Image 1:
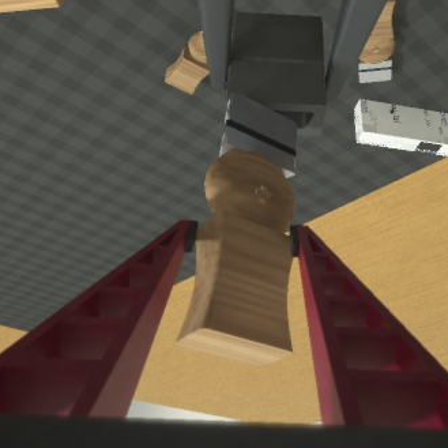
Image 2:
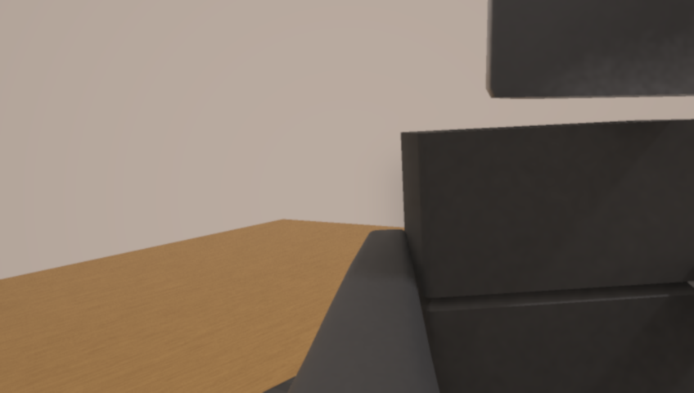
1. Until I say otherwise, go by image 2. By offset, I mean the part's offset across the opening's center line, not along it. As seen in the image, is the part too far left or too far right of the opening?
Too far right

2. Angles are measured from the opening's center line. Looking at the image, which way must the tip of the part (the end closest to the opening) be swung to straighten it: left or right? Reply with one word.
right

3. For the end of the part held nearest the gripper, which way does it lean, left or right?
right

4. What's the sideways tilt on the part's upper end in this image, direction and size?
Right, 3°

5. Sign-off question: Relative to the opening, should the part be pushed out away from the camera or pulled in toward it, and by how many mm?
Out away from the camera, 4.0 mm
